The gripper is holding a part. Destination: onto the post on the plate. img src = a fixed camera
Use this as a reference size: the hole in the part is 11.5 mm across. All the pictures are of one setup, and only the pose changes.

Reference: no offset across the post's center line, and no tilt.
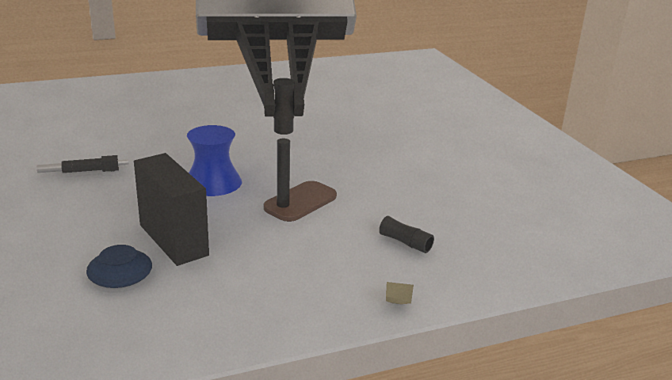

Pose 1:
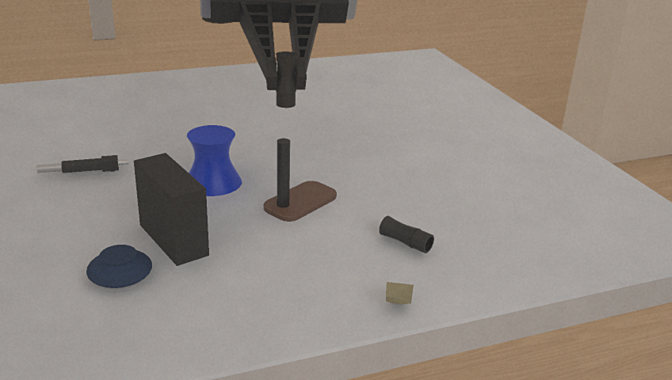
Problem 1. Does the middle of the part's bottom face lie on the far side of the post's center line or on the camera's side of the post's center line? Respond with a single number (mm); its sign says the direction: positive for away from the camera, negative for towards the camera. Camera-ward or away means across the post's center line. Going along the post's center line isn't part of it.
+11.3
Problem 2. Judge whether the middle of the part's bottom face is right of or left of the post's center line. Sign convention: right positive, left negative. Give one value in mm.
+1.5
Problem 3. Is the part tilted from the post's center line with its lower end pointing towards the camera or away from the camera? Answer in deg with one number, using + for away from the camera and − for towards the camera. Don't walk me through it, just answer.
-5

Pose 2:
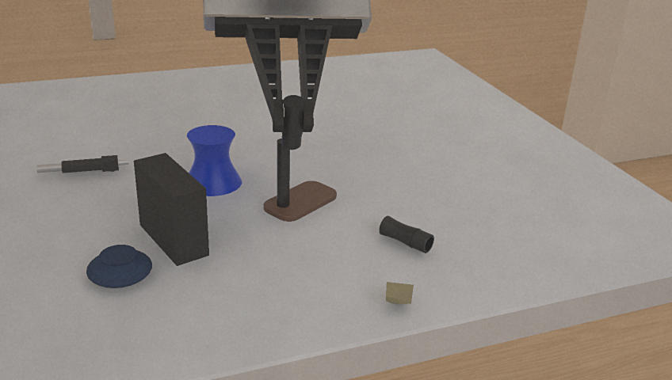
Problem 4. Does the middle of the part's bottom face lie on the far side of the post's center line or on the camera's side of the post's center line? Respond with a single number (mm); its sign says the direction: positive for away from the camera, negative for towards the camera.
-9.4
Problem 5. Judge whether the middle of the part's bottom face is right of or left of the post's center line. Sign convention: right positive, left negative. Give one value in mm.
+6.1
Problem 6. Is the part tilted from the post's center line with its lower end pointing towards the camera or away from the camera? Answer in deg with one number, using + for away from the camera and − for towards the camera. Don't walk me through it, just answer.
+15

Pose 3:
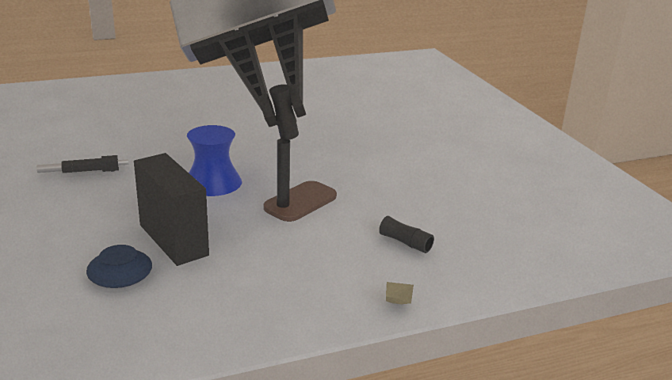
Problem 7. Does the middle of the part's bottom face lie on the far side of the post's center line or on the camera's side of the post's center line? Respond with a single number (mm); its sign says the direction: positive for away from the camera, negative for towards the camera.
+5.2
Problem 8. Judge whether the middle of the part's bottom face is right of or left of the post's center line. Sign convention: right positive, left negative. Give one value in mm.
+4.7
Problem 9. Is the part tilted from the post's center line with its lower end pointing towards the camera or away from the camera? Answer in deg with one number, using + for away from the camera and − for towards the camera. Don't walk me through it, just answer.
+2

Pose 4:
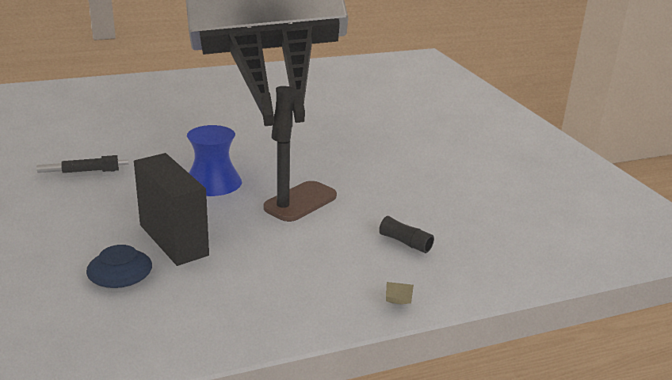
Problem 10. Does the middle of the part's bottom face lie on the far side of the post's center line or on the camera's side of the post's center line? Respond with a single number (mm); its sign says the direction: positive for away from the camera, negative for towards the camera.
-0.2
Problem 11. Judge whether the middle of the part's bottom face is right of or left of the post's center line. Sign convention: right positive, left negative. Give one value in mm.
-2.2
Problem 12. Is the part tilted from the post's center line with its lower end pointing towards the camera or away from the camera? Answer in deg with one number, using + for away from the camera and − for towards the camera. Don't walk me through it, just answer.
0

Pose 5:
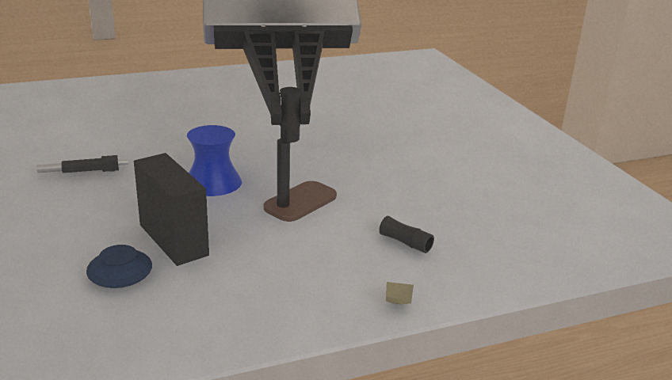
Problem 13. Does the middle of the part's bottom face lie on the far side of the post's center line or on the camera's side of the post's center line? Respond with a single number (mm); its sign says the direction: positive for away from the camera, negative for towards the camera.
+3.7
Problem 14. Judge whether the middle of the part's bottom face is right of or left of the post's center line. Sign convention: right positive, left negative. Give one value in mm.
+5.1
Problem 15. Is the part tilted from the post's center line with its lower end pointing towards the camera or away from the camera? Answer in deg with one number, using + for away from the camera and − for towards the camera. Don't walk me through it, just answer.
0

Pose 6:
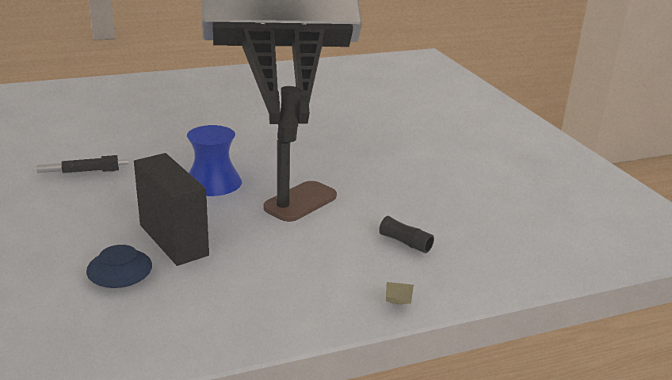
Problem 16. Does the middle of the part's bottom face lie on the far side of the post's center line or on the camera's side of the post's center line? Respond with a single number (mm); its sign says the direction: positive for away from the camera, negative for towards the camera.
-0.6
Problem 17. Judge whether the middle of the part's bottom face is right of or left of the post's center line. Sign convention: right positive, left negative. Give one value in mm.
+2.5
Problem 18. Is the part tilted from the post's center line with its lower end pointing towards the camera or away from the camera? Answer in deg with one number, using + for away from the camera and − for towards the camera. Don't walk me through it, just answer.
-1

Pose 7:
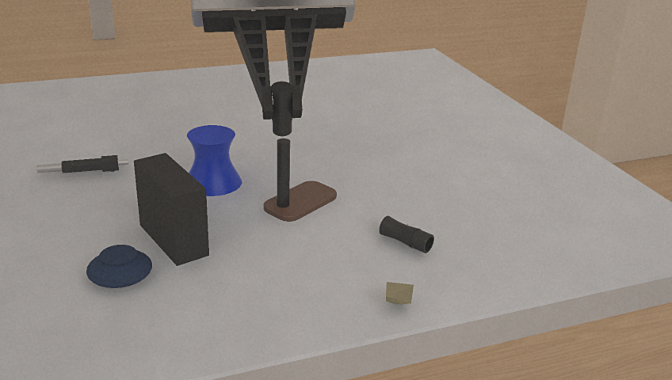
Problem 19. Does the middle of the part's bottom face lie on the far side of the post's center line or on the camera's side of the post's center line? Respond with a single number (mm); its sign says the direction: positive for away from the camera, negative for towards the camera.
+5.0
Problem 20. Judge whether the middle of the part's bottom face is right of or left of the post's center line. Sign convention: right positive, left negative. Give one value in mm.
-1.2
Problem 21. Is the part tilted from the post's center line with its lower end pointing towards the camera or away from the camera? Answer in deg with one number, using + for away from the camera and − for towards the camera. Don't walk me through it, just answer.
+11
